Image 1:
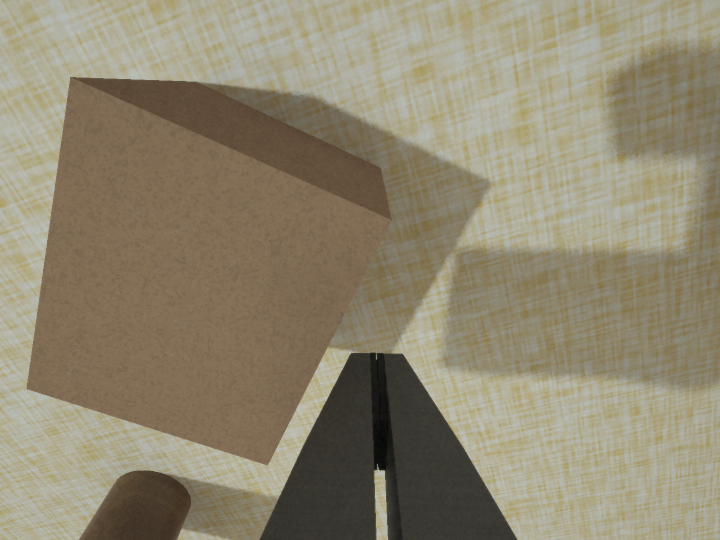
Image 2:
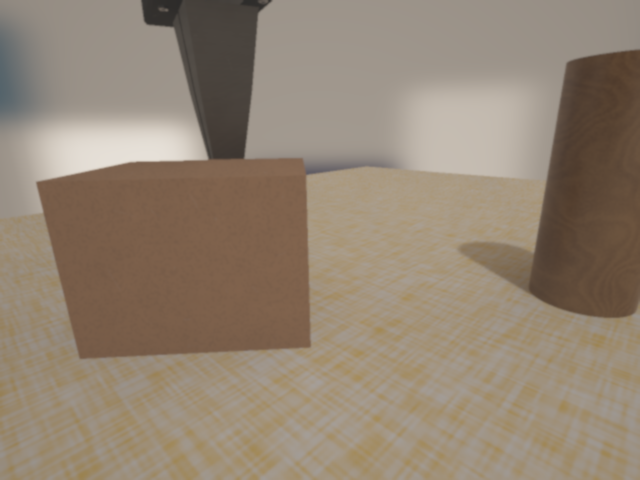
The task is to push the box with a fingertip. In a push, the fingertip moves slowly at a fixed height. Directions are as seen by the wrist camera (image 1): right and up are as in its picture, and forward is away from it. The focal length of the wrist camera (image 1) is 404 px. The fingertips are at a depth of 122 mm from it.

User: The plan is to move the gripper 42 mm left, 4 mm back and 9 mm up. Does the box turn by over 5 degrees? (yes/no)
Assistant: yes
